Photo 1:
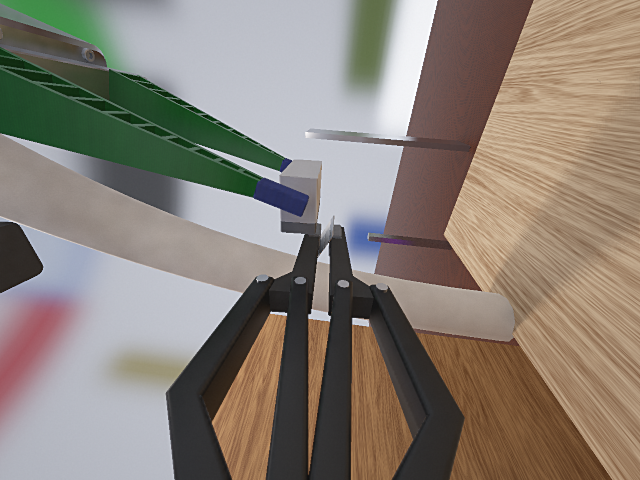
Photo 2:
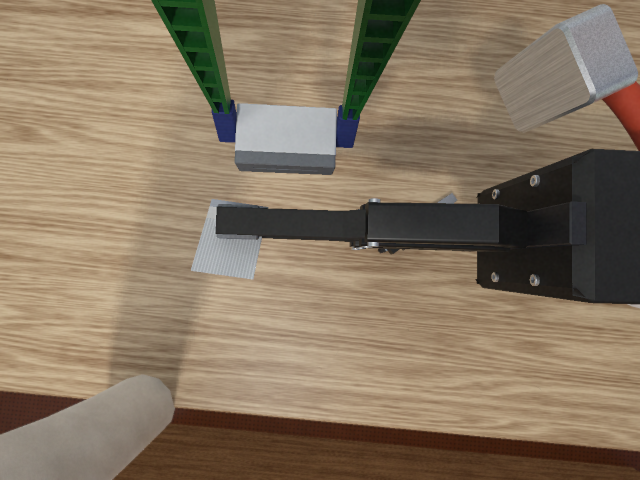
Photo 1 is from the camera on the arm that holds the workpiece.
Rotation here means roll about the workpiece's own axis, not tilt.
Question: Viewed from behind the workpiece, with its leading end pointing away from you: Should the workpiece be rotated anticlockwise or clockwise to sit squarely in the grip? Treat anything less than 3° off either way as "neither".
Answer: neither
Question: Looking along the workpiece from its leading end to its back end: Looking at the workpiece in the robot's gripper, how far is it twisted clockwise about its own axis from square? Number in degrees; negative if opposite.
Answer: 2
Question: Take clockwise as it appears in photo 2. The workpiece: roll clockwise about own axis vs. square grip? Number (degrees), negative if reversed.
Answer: -2
